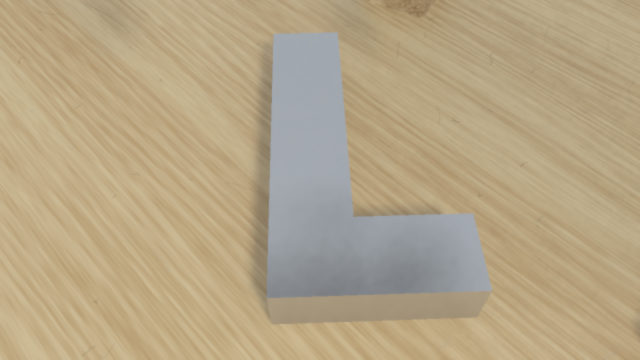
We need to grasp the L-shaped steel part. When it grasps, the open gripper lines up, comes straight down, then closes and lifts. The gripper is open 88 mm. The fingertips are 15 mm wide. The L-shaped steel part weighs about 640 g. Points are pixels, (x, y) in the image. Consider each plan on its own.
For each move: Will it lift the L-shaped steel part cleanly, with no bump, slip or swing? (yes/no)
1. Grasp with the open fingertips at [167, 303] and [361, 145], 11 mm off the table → no
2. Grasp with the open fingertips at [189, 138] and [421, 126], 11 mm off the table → yes
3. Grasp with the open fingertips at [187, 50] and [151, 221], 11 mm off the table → no
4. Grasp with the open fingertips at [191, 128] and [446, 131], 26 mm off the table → no
